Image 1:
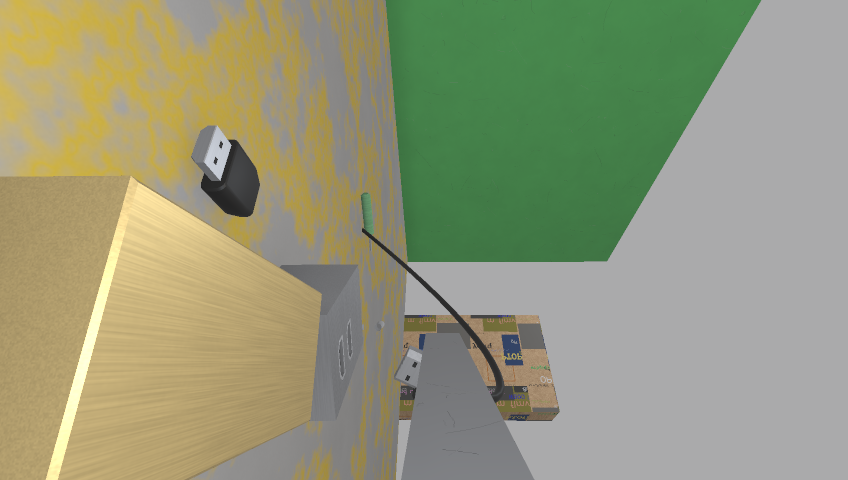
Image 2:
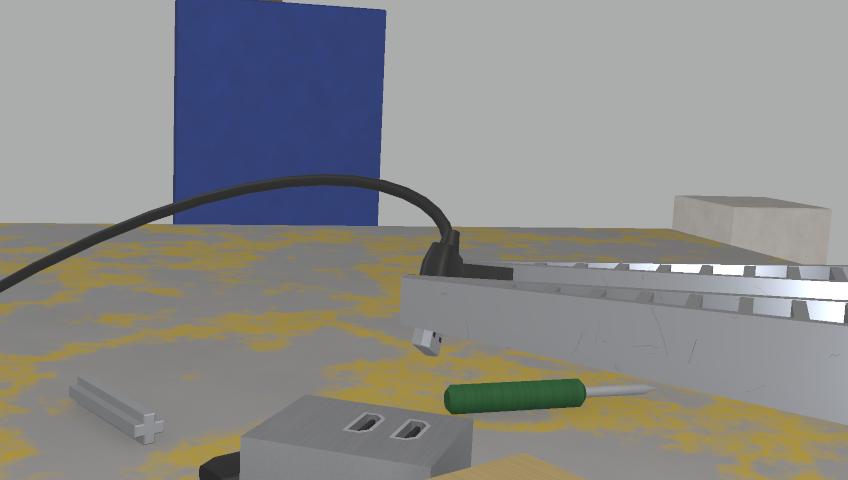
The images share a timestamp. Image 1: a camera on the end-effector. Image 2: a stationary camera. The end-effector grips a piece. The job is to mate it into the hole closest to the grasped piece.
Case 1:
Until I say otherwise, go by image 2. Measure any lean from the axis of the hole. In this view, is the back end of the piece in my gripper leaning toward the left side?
No

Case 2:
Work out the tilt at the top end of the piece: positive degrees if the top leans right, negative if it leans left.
+10°

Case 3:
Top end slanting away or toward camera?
away

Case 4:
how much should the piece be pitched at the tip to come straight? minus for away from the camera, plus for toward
-24°

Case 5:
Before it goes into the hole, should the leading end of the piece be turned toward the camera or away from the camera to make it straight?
away

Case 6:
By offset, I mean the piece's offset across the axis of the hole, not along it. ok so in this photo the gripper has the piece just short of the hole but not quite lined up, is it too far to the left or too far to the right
too far to the right

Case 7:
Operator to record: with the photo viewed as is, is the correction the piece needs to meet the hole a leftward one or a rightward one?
Leftward

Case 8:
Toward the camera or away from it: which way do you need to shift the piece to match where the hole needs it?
Away
